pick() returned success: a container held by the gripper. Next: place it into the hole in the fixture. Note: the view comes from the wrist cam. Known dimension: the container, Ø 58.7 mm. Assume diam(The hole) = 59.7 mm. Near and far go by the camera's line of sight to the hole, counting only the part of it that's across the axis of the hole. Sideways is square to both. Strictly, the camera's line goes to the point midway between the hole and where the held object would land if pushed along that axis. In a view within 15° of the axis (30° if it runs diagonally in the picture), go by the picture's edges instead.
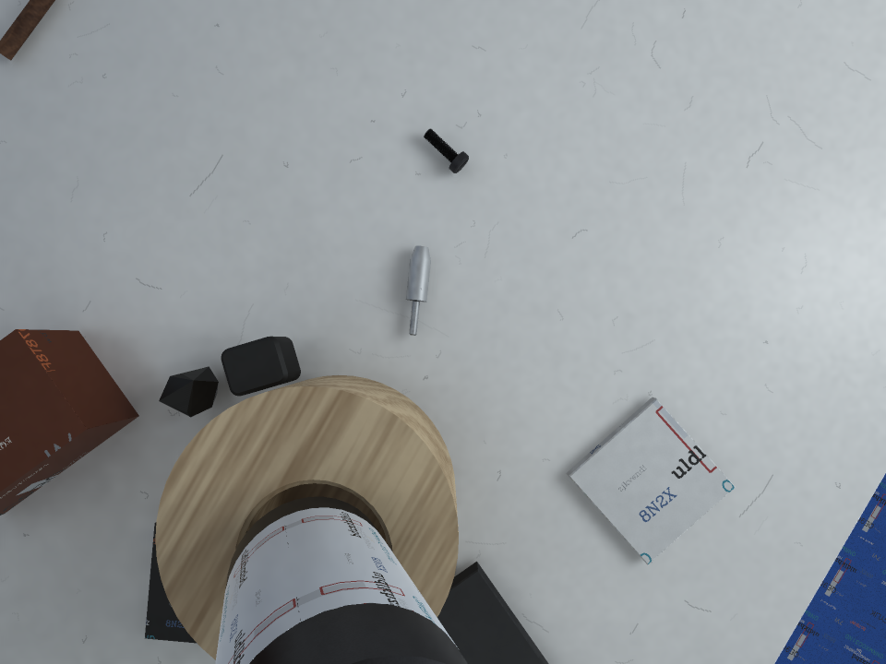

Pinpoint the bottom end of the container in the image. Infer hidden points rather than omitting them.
[309, 572]
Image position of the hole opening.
[314, 559]
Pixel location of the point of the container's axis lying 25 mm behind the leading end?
[316, 602]
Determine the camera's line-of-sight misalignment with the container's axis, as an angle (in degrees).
23
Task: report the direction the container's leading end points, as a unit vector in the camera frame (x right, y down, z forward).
[-0.33, 0.04, 0.94]
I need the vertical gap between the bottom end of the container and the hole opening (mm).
9.5
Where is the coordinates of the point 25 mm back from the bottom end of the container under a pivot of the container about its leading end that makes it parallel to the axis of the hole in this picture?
[289, 606]
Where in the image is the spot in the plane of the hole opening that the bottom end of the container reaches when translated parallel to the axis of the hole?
[315, 562]
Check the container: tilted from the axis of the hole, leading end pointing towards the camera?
No
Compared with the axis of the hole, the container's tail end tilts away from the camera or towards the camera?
Towards
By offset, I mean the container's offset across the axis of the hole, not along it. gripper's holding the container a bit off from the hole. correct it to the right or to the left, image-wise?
to the left
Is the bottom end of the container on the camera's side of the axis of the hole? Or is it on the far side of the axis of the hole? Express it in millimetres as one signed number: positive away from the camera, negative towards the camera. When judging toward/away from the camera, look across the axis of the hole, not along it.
0.7
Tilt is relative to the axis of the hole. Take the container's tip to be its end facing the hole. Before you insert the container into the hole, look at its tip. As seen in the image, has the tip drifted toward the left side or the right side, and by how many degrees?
The left side, 16 degrees
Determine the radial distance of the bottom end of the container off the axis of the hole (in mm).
1.3
